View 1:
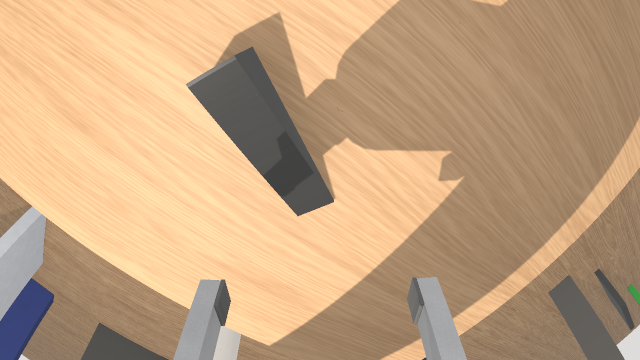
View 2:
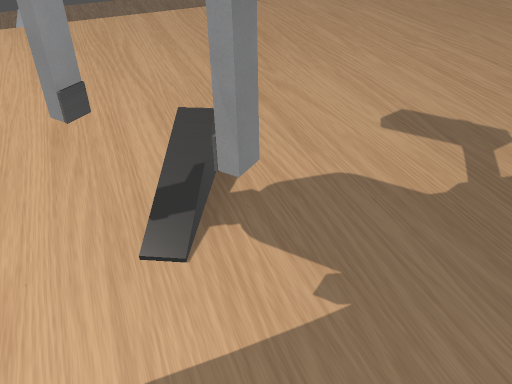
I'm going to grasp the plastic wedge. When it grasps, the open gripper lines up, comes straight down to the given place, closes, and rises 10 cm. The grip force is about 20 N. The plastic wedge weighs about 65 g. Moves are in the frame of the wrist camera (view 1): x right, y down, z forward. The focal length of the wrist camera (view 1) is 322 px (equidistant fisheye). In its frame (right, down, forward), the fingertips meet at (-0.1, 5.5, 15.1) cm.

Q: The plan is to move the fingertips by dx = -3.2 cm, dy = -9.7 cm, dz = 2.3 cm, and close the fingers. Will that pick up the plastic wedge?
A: Yes

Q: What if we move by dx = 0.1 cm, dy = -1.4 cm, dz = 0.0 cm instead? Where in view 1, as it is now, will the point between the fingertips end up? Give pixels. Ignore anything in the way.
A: (320, 265)

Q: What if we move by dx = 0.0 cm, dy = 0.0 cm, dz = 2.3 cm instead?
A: (318, 278)

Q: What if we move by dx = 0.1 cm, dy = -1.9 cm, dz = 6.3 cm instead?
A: (320, 233)

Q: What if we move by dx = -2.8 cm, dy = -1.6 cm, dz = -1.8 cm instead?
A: (254, 270)

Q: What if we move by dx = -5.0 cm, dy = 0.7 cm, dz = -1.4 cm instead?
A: (212, 310)

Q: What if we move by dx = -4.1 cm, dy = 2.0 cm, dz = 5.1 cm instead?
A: (257, 292)

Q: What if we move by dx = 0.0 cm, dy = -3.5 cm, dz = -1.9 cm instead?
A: (318, 227)
